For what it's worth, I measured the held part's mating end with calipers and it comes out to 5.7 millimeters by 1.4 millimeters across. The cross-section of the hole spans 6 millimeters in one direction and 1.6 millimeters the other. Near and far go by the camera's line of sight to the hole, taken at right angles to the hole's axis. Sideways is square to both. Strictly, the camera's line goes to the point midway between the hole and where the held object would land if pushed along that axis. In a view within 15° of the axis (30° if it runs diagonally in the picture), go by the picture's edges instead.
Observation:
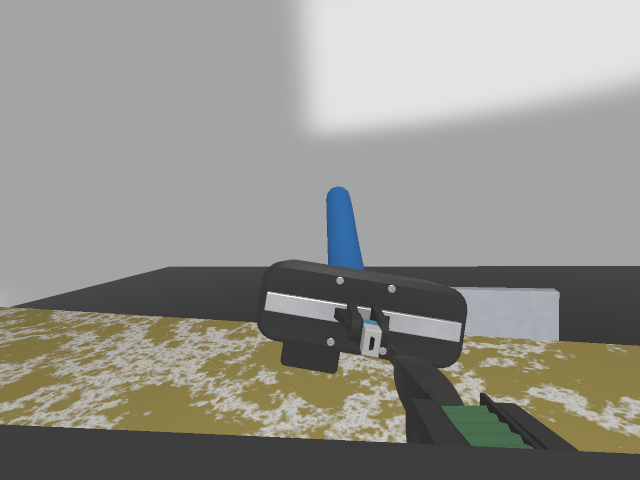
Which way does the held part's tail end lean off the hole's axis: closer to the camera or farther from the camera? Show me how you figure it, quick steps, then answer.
Tip at (390, 351)
50 mm back along its center line: (458, 433)
If it were straight, that would be at (428, 424)
The difference has a component of 21.0 px farther from the camera
At about 4.89 px/mm, that's 21.0 / 4.89 = 4.3 mm
Its tail end leans asin(4.3 / 50) = 5° that way, so its tip points closer to the camera
Answer: farther
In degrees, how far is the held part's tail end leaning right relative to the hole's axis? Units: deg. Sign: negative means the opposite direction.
6
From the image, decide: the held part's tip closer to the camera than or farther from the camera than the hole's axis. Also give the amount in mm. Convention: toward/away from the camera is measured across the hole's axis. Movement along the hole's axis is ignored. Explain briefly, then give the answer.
Tip at (390, 351), hole at (371, 343)
Gap along the axis ≈ 30.6 mm
Pushed straight in, it lands at (379, 331)
Its miss has a component of 8.0 px closer to the camera
Scale that way ≈ 2.21 px/mm
Offset = 8.0 / 2.21 = 3.6 mm
Answer: closer, 3.6 mm
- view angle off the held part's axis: 25 deg
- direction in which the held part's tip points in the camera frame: [-0.07, 0.00, 1.00]
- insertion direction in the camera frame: [0.05, 0.04, 1.00]
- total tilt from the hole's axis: 8 deg
